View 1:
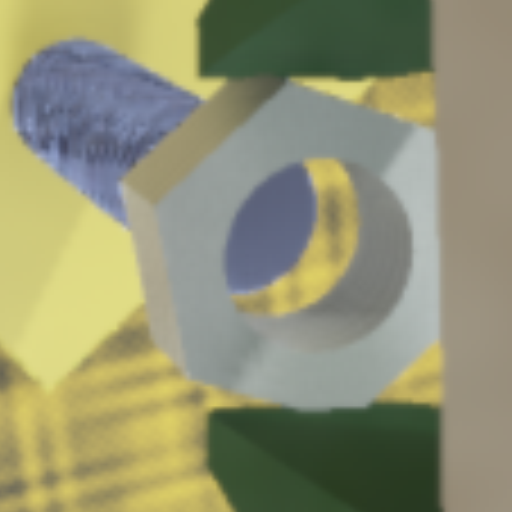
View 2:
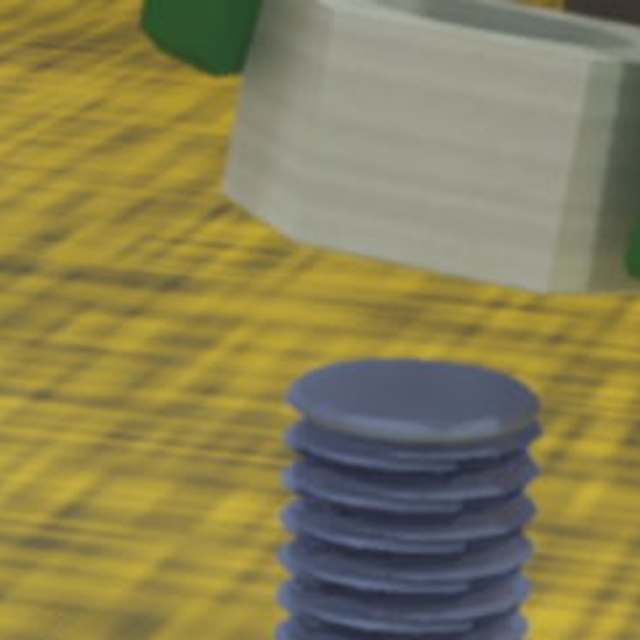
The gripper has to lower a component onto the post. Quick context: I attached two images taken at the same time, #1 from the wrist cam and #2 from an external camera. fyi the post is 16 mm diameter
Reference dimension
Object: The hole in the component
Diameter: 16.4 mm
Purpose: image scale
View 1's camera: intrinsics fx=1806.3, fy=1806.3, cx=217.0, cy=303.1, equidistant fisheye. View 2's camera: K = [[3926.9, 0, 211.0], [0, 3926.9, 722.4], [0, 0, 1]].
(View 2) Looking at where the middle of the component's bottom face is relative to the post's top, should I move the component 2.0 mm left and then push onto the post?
Not yet. Tilt the component's rear end 7.2° left and 4.7° towards the camera, pivoting on its leading end. Then make that move, and push it straight on.

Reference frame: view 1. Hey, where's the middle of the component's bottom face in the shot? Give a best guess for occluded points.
[272, 226]

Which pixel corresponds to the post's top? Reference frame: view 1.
[245, 217]

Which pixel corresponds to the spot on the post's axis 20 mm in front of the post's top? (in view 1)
[336, 279]

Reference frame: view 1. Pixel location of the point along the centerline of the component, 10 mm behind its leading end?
[307, 248]

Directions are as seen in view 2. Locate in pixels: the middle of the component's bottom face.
[456, 245]

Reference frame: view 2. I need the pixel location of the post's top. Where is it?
[414, 389]

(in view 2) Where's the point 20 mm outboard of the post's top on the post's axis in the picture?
[433, 62]

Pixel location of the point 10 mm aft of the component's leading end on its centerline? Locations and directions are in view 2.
[487, 80]

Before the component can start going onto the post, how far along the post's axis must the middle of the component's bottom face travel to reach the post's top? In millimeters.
9.0 mm

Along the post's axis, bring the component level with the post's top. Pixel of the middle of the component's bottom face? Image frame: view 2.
[448, 389]

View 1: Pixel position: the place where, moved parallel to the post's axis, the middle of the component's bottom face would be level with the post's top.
[234, 200]
